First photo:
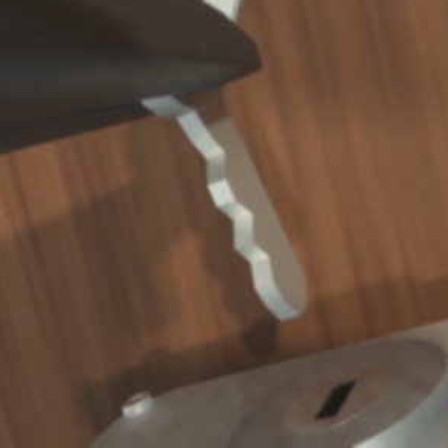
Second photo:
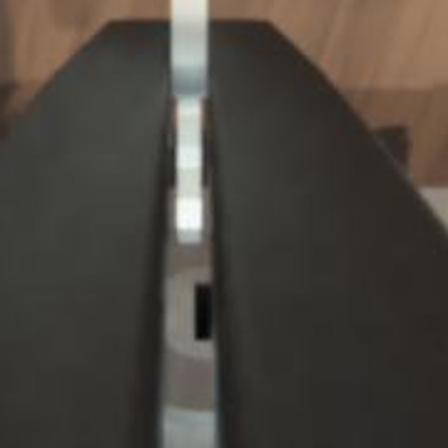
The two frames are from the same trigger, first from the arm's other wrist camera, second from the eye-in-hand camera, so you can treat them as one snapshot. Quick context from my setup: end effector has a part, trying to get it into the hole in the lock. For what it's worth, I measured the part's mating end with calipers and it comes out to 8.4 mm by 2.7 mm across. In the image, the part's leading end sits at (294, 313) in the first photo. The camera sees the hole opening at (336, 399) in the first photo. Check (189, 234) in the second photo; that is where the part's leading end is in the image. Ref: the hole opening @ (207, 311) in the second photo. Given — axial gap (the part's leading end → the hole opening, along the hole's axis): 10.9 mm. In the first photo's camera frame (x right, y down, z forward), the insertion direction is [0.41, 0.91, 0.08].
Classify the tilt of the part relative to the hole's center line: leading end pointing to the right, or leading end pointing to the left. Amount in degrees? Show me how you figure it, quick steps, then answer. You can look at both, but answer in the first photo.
Leading end at (294, 313)
30 mm back along its center line: (196, 100)
If it were straight, that would be at (196, 100)
The difference has a component of 0.0 px to the right
At about 8.0 px/mm, that's 0.0 / 8.0 = 0.0 mm
Its back end leans asin(0.0 / 30) = 0° that way
Answer: 0°
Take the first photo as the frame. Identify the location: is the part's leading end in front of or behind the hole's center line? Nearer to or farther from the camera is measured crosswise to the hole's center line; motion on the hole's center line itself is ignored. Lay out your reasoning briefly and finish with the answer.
The first photo: leading end at (294, 313), hole at (336, 399)
The second photo: leading end at (189, 234), hole at (207, 311)
Let g be the gap along the axis, d the offset away from the first photo's camera, and s the offset to the right in the first photo
s ≈ -0.3 mm
In the first photo it looks 11.7 mm out along the axis: 0.93 g + 0.37 d = 11.7
In the second photo it looks -2.4 mm across the axis (right is positive): -0.51 d + 0.86 s = -2.4
Solving: g = 10.9 mm, d = 4.2 mm
Answer: Behind
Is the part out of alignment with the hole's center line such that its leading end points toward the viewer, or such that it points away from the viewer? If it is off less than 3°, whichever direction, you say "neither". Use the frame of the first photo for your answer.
neither
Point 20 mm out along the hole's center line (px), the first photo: (270, 255)
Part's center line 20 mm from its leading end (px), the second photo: (189, 124)
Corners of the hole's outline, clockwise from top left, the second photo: (194, 283), (218, 283), (220, 340), (194, 340)
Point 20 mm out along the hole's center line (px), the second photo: (208, 207)
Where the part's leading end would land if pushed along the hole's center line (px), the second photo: (189, 289)
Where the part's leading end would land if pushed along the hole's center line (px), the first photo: (328, 389)
